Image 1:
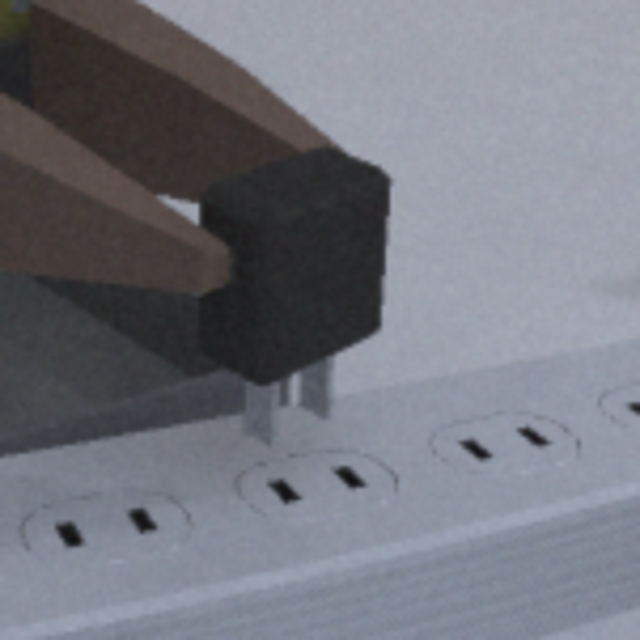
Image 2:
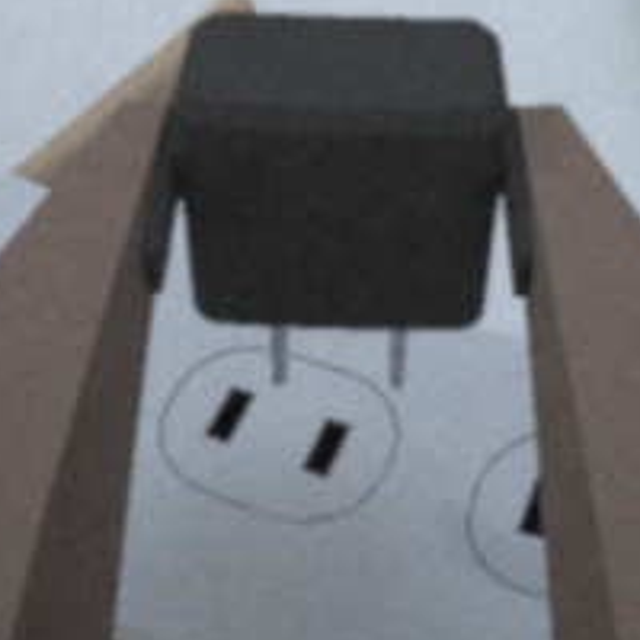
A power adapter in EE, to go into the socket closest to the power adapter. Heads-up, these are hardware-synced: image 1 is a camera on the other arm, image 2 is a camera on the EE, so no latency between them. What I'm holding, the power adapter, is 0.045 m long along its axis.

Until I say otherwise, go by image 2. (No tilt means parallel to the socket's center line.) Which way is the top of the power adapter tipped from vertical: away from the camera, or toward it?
away
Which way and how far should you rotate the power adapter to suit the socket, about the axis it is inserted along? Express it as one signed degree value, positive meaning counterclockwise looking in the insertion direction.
-21°
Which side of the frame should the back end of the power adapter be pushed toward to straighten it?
Left
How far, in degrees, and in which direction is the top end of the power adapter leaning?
4° to the right
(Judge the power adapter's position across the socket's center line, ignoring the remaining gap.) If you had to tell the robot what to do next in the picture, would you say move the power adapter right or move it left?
I'd say move it left.
